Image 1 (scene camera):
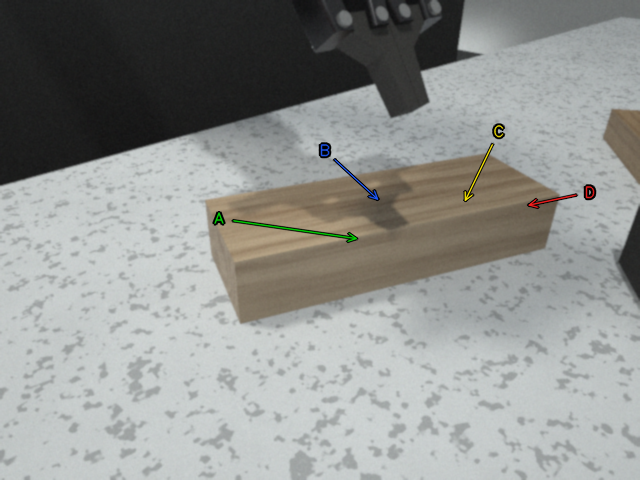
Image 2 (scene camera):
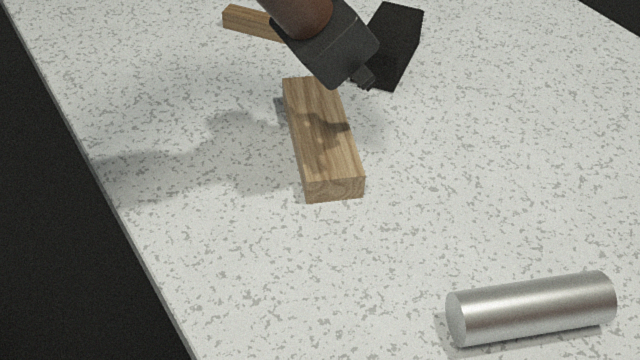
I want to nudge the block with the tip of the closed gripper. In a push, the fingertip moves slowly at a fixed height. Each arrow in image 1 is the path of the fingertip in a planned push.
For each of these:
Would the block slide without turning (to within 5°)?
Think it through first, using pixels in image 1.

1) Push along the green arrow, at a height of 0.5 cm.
Center of mass: (382, 225)
Path: (233, 220) to (356, 238)
The line of the push goes through the center of mass.
The fingertip meets that side 53° from head-on, so it slides along it, and the force ends up right of the center of mass.
That turns it counterclockwise.
Answer: No.
